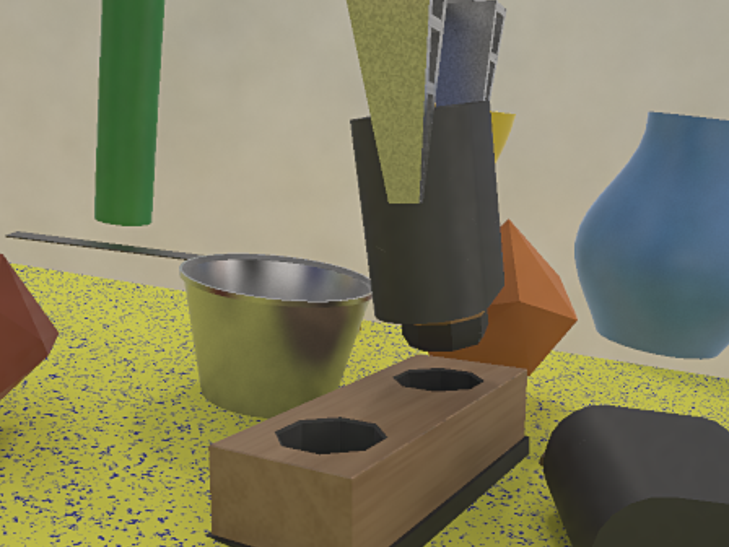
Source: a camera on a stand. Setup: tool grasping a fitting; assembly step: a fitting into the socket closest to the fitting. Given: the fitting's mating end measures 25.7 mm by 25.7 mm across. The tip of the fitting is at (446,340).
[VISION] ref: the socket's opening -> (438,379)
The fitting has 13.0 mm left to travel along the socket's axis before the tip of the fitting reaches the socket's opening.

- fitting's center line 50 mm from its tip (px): (430,184)
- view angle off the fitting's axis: 74°
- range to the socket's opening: 27.1 cm
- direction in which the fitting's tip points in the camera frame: [0.13, 0.96, 0.27]
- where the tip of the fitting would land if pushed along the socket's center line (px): (445,380)
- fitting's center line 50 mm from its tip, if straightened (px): (450,182)

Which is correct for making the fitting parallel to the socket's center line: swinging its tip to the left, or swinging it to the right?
left

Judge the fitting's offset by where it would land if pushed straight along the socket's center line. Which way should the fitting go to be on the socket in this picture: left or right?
left

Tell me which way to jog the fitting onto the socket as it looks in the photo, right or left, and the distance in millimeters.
Left, 2.4 millimeters

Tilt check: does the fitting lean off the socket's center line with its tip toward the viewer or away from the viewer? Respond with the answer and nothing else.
away

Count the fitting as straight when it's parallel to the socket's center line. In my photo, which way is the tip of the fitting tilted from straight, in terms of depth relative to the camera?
Away from the camera
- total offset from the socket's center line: 2.6 mm
